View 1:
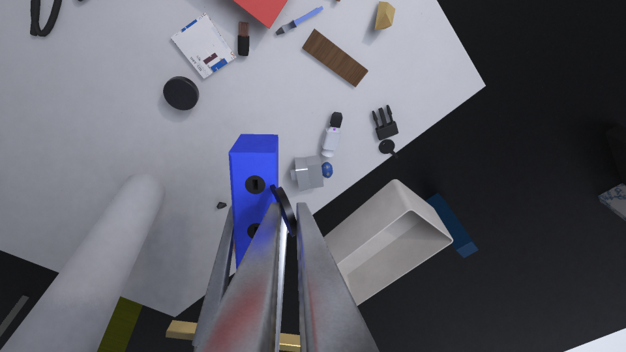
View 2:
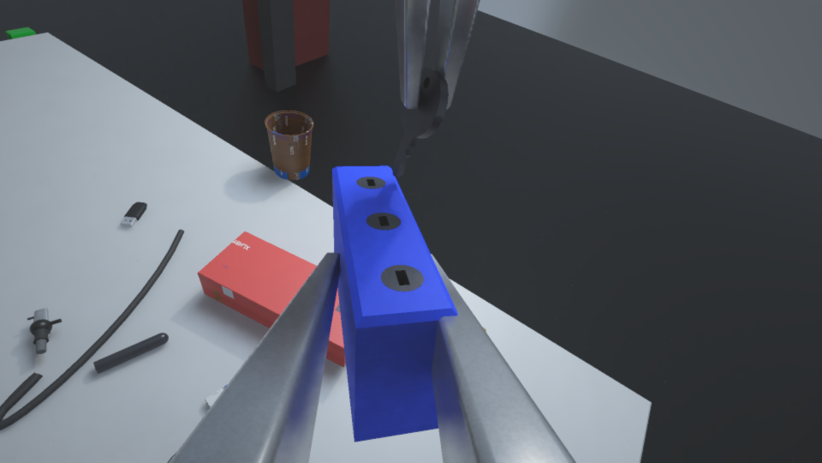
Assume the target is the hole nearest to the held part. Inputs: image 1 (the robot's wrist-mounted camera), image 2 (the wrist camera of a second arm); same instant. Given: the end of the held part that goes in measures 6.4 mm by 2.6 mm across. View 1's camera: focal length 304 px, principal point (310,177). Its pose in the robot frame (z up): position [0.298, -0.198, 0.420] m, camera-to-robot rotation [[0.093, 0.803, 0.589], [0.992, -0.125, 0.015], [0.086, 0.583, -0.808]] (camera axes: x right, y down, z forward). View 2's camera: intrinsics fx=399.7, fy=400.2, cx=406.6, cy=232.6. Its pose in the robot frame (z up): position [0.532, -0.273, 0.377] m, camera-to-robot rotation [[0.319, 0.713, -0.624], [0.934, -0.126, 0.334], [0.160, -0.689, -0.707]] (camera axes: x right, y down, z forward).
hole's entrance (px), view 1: (255,184)
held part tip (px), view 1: (272,187)
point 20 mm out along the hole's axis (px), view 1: (251,198)
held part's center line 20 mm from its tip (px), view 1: (280,201)
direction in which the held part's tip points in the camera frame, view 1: [-0.33, -0.36, 0.87]
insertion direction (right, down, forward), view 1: [-0.06, -0.36, 0.93]
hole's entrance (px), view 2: (371,182)
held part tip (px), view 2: (396,175)
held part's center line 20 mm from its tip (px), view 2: (412,131)
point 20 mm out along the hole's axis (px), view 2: (372,136)
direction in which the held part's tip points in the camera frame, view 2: [-0.34, 0.82, 0.46]
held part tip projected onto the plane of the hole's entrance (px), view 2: (395,182)
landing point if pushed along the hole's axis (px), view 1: (272,185)

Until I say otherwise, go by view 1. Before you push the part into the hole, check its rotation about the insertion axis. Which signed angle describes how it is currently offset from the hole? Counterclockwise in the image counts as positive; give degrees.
+16°

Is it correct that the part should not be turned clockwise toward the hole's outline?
No

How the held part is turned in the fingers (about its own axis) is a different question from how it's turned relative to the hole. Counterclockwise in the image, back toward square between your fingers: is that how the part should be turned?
No

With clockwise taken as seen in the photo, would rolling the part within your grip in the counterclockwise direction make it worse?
Yes

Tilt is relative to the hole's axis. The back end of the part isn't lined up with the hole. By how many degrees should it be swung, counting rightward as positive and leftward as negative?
-16°

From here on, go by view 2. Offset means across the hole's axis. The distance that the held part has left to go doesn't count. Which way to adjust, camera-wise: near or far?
Near.

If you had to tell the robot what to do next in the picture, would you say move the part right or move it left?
I'd say move it left.

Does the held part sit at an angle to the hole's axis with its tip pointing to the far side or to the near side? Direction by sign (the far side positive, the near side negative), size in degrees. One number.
-2
